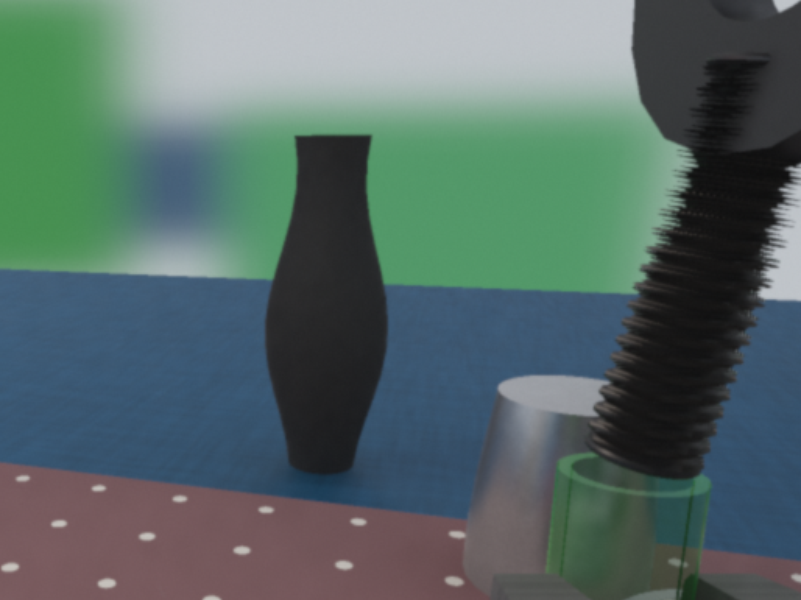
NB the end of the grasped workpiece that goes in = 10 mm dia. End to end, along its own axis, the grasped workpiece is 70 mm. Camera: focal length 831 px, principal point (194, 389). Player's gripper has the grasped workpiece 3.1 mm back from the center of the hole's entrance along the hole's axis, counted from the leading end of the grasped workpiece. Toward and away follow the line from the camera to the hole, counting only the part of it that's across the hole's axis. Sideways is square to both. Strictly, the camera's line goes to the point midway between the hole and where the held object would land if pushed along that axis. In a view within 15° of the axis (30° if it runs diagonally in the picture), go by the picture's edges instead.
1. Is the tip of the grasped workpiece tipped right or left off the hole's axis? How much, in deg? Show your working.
Tip at (639, 457)
30 mm back along its center line: (762, 107)
If it were straight, that would be at (683, 105)
The difference has a component of 79.3 px right
At about 14.76 px/mm, that's 79.3 / 14.76 = 5.4 mm
Its back end leans asin(5.4 / 30) = 10° that way, so its tip points left
=> 10° left

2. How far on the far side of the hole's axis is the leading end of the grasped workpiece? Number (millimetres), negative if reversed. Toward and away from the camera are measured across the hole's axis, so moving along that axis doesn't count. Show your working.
Tip at (639, 457), hole at (631, 473)
Gap along the axis ≈ 3.1 mm
Pushed straight in, it lands at (635, 490)
Its miss has a component of 16.5 px to the near side
Scale that way ≈ 3.13 px/mm
Offset = 16.5 / 3.13 = 5.3 mm
=> -5.3

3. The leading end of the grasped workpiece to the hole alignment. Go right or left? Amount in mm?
0.5 mm left

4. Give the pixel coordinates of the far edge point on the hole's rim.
(633, 458)

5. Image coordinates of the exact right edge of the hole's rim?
(694, 481)

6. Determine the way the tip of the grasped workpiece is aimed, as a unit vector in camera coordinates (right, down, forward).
[-0.14, 0.93, 0.33]

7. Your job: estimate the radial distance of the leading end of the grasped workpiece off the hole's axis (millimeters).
5.3
